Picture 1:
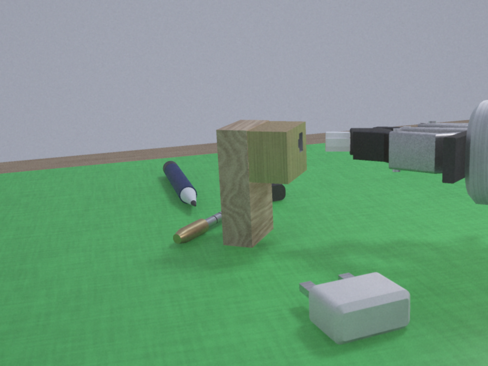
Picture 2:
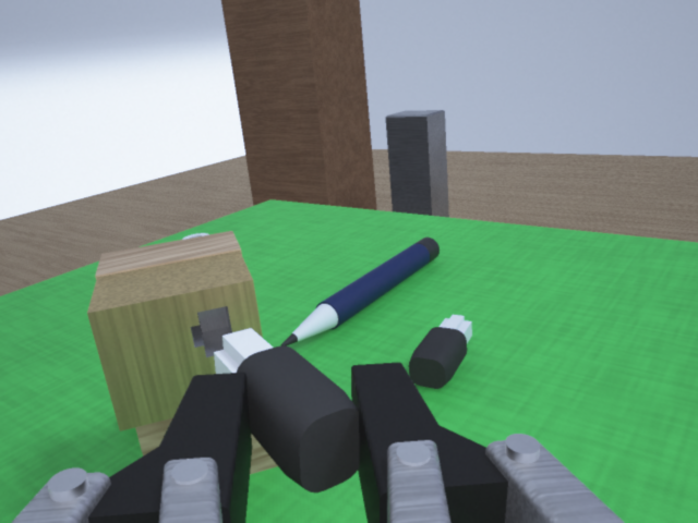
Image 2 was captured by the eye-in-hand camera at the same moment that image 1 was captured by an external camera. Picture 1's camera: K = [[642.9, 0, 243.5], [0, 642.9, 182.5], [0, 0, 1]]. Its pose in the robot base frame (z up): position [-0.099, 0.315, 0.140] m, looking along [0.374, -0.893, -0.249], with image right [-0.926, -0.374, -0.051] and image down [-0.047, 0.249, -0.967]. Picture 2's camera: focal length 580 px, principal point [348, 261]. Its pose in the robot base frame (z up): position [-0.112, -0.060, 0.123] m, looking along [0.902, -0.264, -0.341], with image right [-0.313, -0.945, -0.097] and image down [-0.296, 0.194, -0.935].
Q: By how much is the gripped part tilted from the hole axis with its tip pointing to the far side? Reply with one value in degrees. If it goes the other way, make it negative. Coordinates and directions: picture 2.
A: -3

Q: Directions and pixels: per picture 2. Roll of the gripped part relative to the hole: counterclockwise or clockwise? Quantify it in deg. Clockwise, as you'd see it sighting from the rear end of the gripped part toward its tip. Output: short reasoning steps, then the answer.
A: Across its tip, its midline runs from [219, 360] to [256, 350]
Matched to the hole, that would run from [219, 362] to [256, 348]
So it's rolled about 5° clockwise
=> clockwise, 5°

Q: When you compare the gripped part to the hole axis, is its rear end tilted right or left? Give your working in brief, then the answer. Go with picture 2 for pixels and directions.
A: Tip at [238, 355]
30 mm back along its center line: [304, 421]
If it were straight, that would be at [260, 432]
The difference has a component of 45.5 px right
At about 5.78 px/mm, that's 45.5 / 5.78 = 7.9 mm
Its rear end leans asin(7.9 / 30) = 15° that way, so its tip points left
=> right
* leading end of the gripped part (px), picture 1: [325, 141]
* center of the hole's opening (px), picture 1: [301, 142]
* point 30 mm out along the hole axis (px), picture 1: [348, 143]
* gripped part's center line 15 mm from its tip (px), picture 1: [349, 141]
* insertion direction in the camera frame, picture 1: [-0.92, -0.05, 0.39]
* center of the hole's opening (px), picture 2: [216, 332]
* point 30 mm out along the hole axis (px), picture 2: [231, 395]
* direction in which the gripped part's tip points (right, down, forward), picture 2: [-0.54, -0.26, 0.80]
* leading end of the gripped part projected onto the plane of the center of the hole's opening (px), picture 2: [230, 328]
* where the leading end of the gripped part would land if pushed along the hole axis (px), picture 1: [302, 140]
